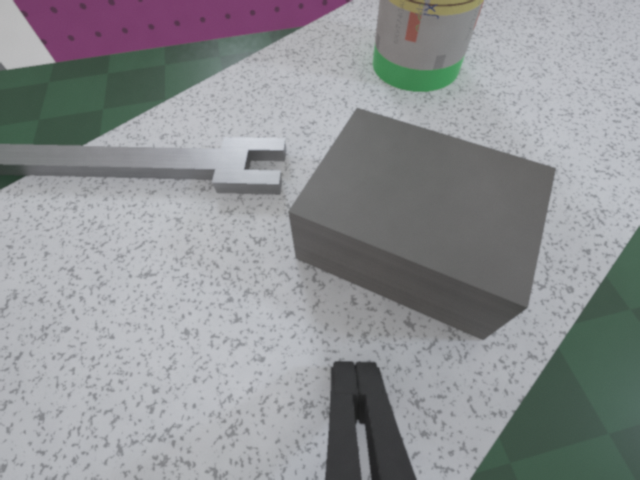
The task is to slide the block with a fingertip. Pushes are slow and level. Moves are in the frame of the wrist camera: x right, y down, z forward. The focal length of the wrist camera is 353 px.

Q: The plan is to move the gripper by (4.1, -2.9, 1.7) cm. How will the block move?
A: It slides, and turns counterclockwise by about 20° (seen from above).
